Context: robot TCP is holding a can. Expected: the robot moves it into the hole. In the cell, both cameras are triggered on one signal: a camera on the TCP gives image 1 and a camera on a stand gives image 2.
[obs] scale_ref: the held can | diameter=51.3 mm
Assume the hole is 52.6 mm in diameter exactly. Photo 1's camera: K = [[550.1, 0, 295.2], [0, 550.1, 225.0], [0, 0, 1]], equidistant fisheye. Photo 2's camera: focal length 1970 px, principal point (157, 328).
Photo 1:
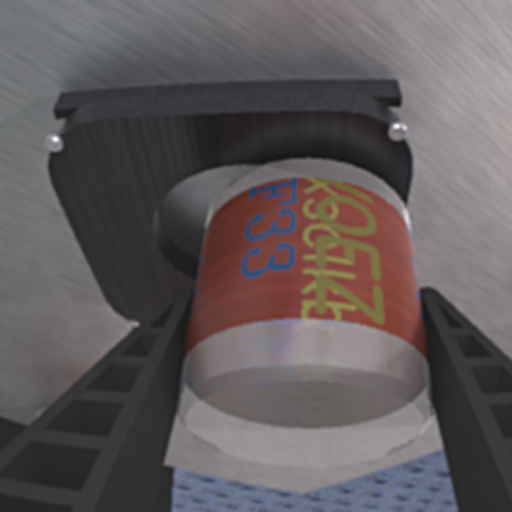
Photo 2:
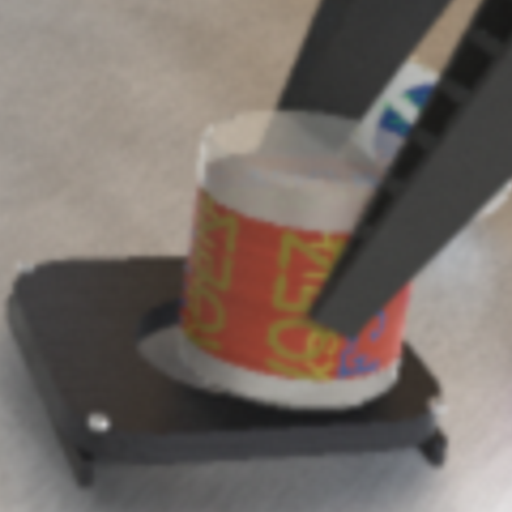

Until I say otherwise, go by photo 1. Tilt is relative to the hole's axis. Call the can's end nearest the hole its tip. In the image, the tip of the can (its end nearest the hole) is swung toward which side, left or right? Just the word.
right

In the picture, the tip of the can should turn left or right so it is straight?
left

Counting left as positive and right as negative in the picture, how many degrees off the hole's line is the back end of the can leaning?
3°

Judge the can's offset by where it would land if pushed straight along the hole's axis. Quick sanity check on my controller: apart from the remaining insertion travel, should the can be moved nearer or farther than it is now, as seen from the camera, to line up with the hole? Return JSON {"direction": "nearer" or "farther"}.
{"direction": "farther"}

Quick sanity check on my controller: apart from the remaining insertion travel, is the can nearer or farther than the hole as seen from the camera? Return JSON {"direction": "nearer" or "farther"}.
{"direction": "nearer"}

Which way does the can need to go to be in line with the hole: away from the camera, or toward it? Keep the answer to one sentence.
It needs to go away from the camera.

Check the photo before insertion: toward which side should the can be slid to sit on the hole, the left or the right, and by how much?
The left, 14.7 mm

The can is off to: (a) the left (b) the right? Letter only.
b
